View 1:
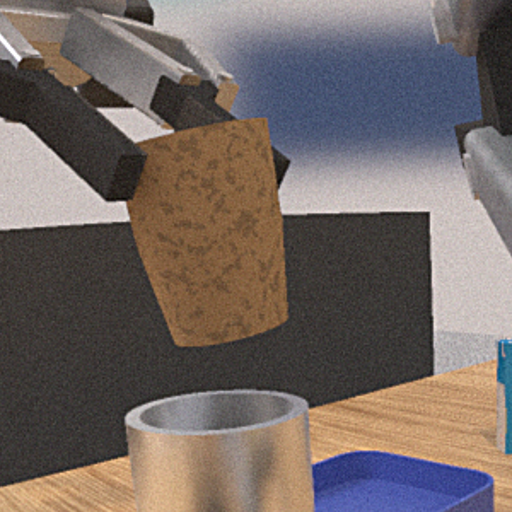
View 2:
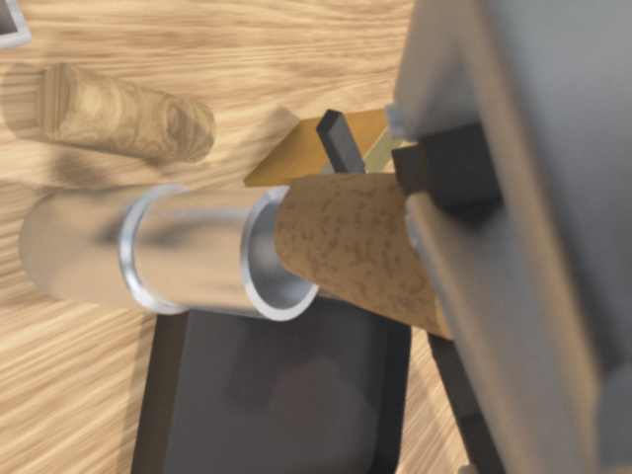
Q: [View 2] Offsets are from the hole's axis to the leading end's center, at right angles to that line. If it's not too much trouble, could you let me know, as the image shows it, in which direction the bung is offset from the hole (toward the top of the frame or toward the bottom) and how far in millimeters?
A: Toward the top of the frame, 7.9 mm

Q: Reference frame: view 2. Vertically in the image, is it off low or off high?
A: High

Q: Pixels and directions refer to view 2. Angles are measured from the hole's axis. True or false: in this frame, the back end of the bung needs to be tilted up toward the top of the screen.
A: True

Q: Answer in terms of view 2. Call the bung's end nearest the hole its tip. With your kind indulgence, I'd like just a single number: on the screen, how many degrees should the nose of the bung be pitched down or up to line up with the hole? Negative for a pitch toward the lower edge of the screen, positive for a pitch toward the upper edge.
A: -10°

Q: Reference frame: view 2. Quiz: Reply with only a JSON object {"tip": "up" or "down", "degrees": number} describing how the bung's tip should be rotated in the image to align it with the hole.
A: {"tip": "down", "degrees": 10}

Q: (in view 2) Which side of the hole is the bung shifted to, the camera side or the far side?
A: The camera side, 10.8 mm.
